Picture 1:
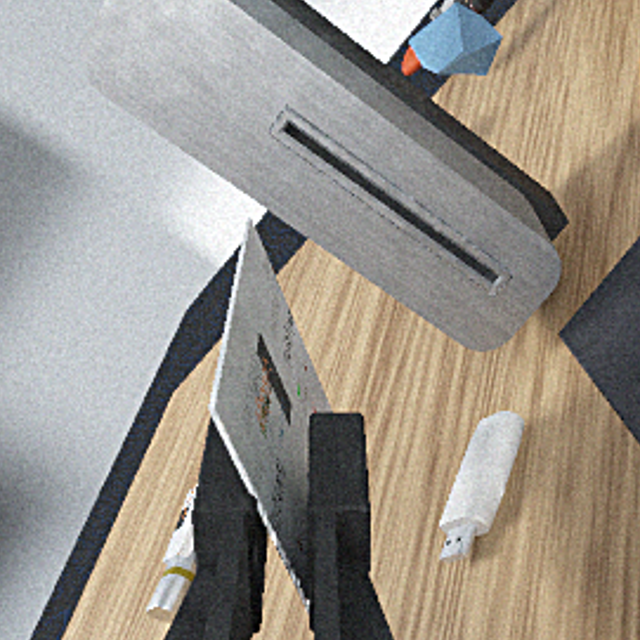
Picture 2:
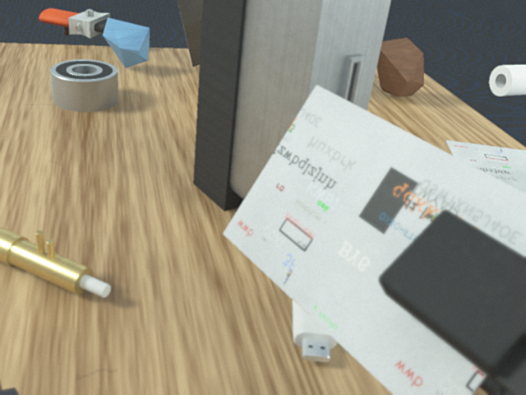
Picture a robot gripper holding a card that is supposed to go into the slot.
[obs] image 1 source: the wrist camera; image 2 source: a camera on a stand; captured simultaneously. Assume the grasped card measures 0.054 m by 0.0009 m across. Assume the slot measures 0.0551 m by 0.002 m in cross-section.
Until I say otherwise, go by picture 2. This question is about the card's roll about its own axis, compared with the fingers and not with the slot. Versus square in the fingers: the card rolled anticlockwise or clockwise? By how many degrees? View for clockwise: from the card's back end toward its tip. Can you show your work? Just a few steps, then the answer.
Across its tip, its midline runs from (225, 230) to (314, 89)
Square in the fingers, that would run from (209, 218) to (327, 105)
So it's rolled about 20° anticlockwise
So: anticlockwise, 20 degrees
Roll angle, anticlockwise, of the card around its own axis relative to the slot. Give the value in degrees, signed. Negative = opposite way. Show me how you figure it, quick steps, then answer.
Across its tip, its midline runs from (225, 230) to (314, 89)
Matched to the slot, that would run from (260, 229) to (279, 81)
So it's rolled about 33° clockwise
So: -33
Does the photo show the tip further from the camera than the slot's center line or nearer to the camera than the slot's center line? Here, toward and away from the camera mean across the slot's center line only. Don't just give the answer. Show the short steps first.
Picture 2: tip at (269, 160), slot at (342, 141)
Picture 1: tip at (296, 331), slot at (395, 207)
Let g be the gap along the axis, d the offset away from picture 2's camera, and s the offset downward in picture 2
s ≈ 18.0 mm
In picture 2 it looks -16.0 mm out along the axis: 0.79 g + 0.61 d - 0.03 s = -16.0
In picture 1 it looks -25.9 mm across the axis (right is positive): 0.99 d + 0.13 s = -25.9
Solving: g = 2.5 mm, d = -28.5 mm
So: nearer
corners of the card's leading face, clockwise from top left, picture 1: (249, 224), (253, 222), (339, 427), (336, 428)
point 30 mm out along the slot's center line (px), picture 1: (404, 255)
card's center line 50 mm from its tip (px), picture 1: (291, 442)
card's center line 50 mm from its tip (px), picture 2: (388, 246)
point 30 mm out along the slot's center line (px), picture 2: (408, 180)
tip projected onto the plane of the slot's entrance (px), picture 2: (264, 157)
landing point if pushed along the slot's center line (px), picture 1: (297, 326)
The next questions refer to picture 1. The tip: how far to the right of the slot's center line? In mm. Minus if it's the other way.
-22.1
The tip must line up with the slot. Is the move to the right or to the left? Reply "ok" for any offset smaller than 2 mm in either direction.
right
